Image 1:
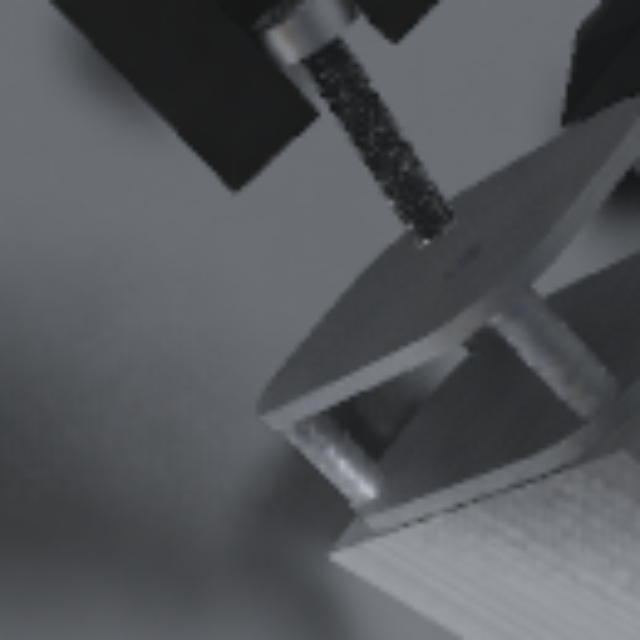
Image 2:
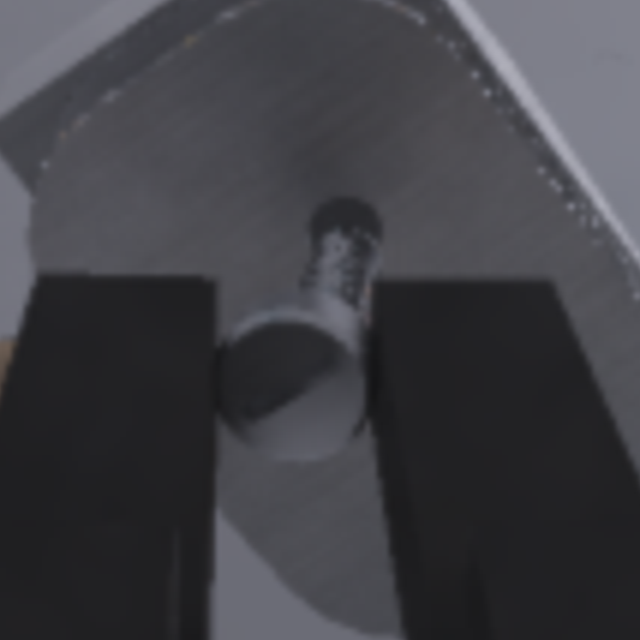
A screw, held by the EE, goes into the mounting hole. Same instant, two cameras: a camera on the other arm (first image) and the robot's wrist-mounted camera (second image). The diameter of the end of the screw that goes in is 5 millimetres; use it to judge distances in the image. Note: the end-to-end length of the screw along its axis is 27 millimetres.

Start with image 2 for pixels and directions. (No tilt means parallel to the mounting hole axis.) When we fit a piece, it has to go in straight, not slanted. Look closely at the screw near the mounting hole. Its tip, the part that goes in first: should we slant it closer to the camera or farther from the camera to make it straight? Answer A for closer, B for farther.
A
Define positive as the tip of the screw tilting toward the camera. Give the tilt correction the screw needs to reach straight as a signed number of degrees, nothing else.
6
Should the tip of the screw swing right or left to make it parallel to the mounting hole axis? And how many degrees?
left, 10°
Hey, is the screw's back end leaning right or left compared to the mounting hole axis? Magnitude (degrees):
left, 10°
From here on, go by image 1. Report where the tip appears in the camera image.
(436, 232)
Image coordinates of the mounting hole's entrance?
(464, 260)
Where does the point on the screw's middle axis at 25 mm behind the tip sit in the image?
(300, 16)
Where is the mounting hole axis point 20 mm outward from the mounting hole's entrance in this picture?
(325, 111)
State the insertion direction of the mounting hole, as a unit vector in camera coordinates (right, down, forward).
[0.68, 0.70, 0.22]
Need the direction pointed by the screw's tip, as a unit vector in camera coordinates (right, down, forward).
[0.53, 0.79, 0.31]
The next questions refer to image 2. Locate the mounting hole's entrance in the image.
(345, 231)
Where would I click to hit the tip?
(349, 260)
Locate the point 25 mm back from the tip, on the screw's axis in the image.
(295, 380)
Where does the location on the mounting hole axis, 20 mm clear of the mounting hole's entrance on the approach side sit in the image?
(361, 341)
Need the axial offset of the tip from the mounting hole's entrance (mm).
3.8 mm
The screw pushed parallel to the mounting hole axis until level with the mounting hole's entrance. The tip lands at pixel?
(347, 242)
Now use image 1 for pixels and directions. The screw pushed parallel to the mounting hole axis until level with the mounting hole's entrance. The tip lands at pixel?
(462, 260)
